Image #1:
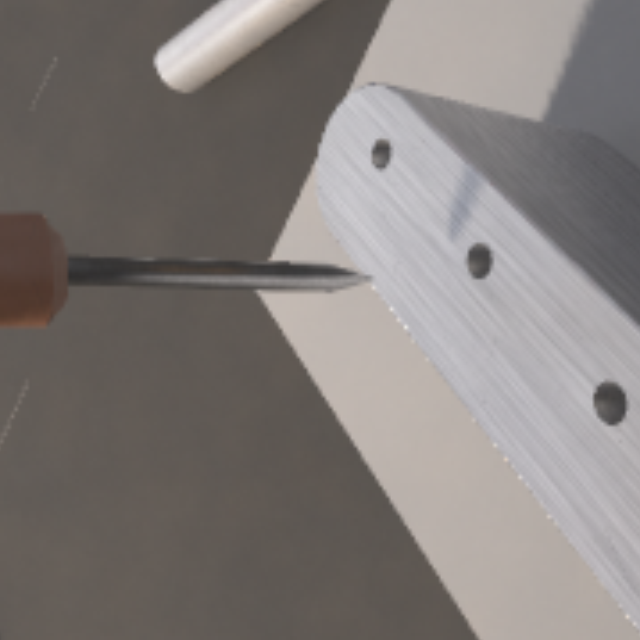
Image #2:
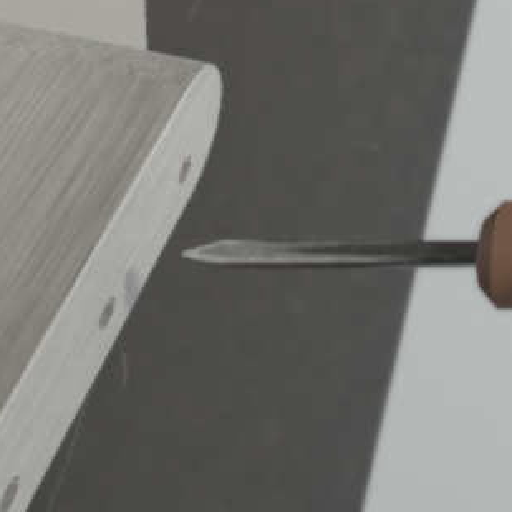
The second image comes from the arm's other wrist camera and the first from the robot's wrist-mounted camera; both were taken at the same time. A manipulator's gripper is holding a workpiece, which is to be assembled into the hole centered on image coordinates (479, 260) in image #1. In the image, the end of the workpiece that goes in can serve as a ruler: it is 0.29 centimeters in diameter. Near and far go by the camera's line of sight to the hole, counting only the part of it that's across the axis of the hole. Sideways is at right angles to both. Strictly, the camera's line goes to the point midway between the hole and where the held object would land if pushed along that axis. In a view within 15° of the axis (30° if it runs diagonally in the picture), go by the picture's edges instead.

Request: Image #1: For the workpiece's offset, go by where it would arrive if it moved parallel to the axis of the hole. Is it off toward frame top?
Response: No
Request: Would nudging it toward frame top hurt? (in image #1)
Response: No
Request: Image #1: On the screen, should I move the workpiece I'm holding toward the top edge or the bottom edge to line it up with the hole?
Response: top
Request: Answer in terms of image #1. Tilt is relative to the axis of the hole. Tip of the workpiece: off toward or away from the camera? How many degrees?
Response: Toward, 9°
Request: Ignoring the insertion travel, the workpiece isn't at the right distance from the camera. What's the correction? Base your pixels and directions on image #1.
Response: Bring it closer to the camera.
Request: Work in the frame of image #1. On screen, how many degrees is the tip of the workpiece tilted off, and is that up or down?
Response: 11°, up
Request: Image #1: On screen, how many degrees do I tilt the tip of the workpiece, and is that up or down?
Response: 11°, down
